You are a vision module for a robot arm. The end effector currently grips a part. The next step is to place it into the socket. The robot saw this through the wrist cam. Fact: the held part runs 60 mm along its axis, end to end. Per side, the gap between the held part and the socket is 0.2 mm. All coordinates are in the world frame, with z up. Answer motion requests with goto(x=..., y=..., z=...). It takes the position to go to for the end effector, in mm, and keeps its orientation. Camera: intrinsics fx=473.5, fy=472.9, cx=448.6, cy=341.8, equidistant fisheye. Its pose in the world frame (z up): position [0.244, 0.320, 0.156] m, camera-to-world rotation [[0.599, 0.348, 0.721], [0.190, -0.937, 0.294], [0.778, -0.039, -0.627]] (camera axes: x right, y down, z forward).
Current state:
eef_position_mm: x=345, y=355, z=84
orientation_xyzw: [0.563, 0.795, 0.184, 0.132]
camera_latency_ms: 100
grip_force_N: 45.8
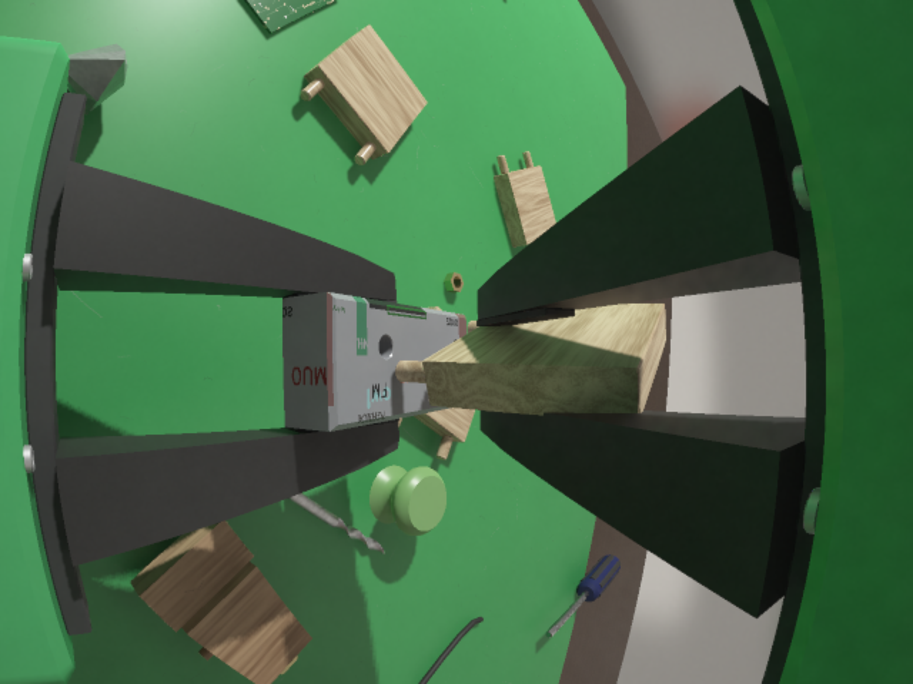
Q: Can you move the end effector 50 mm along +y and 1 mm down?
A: goto(x=345, y=405, z=83)

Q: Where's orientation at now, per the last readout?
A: [0.563, 0.795, 0.184, 0.132]
